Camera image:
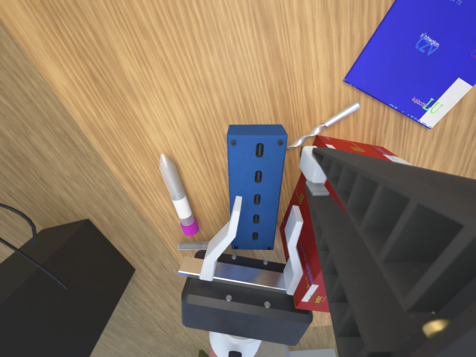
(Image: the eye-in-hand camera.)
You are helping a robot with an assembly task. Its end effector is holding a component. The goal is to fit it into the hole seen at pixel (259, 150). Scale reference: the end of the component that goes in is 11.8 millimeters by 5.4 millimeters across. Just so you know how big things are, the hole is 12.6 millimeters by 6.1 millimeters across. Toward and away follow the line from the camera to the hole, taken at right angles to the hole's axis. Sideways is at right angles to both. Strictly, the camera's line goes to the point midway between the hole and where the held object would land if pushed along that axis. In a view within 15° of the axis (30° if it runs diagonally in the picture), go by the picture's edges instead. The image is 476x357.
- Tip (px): (303, 151)
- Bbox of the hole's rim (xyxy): [255, 143, 263, 157]
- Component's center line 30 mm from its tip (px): (317, 169)
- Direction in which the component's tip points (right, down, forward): [0.00, -0.52, 0.86]
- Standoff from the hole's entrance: 3.3 mm
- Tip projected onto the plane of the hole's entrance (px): (302, 149)

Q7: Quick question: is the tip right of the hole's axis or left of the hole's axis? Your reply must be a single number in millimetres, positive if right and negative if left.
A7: 31.0
